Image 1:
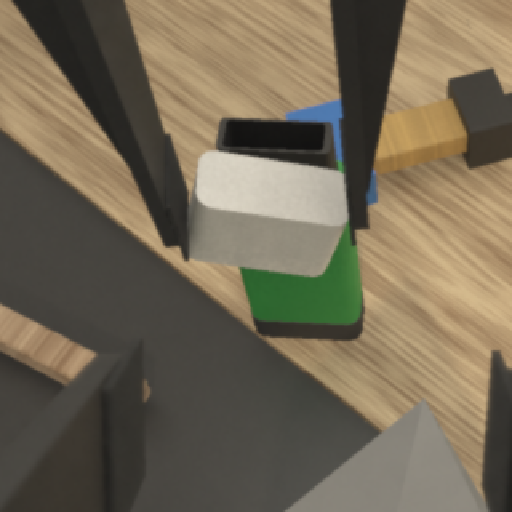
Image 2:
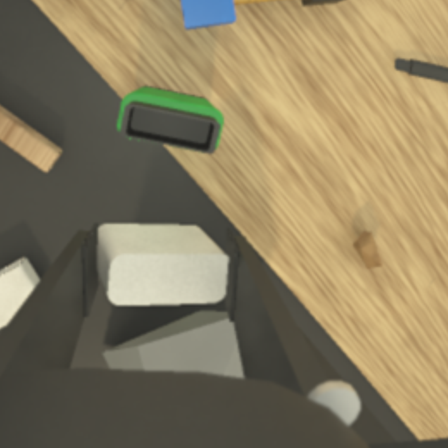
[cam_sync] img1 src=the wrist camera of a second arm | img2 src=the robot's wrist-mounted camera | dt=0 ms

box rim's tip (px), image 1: [274, 135]
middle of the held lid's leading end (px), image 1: [256, 242]
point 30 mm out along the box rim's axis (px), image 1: [256, 43]
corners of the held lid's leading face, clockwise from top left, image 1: [186, 205], [327, 226], [325, 279], [182, 259]
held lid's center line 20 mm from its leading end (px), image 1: [273, 192]
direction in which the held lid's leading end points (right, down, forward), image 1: [-0.29, 0.40, 0.87]
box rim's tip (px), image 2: [170, 129]
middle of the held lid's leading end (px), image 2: [148, 247]
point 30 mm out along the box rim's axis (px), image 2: [168, 143]
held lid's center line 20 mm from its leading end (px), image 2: [169, 277]
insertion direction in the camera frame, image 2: [-0.06, -0.31, 0.95]
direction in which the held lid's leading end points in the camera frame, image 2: [-0.35, -0.36, 0.87]
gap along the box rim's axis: 4.8 mm
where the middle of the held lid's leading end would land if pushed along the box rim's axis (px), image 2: [149, 241]
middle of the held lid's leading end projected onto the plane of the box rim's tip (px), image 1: [259, 254]
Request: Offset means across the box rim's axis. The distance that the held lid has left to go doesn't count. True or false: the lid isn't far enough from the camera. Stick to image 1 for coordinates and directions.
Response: True
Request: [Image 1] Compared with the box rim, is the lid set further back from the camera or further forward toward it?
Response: Further forward
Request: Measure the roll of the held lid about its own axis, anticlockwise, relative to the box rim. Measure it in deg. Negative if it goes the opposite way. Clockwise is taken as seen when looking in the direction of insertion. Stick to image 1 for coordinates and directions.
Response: 5
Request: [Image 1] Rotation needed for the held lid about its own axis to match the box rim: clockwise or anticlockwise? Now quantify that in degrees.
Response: clockwise, 5°
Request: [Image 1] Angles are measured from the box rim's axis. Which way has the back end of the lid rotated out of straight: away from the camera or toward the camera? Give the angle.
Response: Toward the camera, 6°
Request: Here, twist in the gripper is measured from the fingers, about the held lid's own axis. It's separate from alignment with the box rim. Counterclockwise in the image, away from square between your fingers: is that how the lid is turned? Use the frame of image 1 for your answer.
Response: No
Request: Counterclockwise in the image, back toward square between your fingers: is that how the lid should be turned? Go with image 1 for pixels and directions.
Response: Yes
